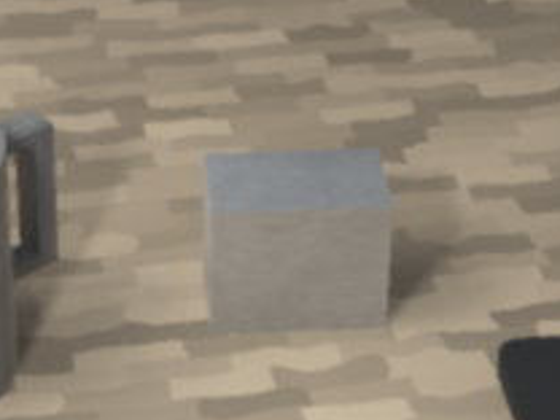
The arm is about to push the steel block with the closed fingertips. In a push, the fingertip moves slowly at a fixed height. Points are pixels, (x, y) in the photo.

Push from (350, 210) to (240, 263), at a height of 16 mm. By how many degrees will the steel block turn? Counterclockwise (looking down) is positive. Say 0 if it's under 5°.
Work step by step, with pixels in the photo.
In the photo, it goes mostly left.
The center of mass is at (294, 240). Projected to the push's height, it's at (294, 266).
The push's line passes above the center of mass.
Pushing left, above the center of mass, turns it counterclockwise.
Answer: 22
